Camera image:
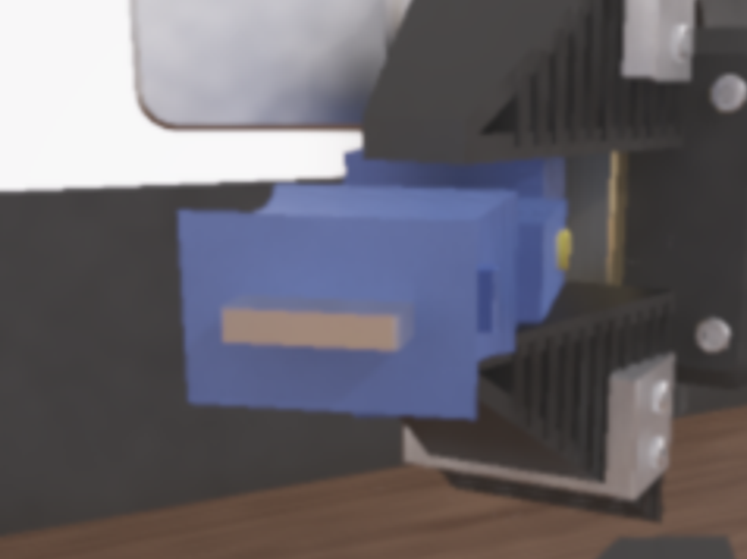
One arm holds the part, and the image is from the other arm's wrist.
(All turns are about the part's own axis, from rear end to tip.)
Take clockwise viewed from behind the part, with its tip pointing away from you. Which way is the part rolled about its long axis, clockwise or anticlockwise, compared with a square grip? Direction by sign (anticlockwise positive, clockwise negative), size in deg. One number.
0
